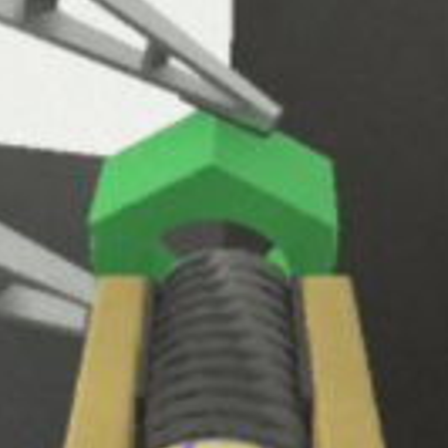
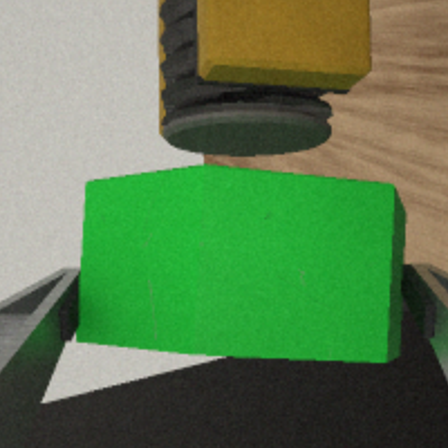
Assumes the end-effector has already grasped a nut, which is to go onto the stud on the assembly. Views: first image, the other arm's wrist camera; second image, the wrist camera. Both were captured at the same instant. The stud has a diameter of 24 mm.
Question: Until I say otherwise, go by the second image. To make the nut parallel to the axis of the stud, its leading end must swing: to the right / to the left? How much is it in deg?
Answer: 4° left

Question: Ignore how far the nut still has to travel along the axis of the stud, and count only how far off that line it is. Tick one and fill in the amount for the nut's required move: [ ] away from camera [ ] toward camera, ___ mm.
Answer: Away from camera, 2.2 mm

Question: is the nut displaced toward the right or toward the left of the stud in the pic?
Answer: toward the right

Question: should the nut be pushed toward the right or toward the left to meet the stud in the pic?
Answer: toward the left
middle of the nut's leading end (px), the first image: (213, 283)
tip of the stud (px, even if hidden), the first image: (227, 310)
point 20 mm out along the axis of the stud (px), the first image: (229, 243)
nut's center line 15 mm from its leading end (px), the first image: (217, 231)
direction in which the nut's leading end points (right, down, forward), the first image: [-0.03, 0.66, -0.75]
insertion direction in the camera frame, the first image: [-0.02, 0.61, -0.80]
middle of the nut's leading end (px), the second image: (254, 196)
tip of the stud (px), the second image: (247, 140)
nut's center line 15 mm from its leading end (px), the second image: (248, 308)
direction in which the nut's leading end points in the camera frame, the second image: [0.05, -1.00, 0.04]
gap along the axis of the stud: 7.9 mm
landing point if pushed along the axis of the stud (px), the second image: (254, 137)
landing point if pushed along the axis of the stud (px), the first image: (211, 311)

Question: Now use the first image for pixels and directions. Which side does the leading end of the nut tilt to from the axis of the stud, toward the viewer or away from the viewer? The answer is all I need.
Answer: away

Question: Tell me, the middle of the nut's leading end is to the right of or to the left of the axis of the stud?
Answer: left
